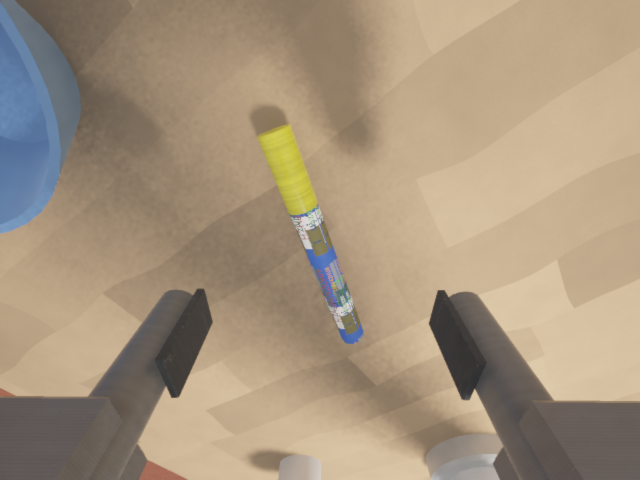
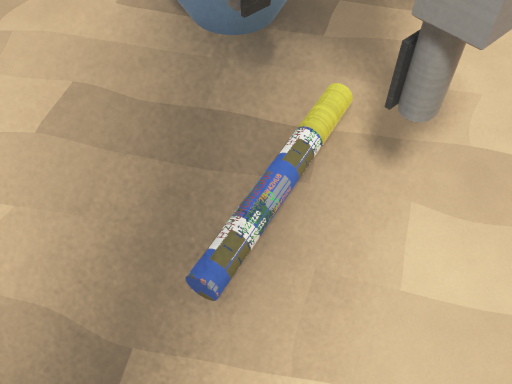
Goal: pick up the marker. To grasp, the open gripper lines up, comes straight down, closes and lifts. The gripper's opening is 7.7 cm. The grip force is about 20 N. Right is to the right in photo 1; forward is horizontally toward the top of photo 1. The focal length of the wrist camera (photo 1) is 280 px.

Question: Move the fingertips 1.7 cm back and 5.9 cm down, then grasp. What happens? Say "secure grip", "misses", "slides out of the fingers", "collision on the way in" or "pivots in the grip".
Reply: slides out of the fingers
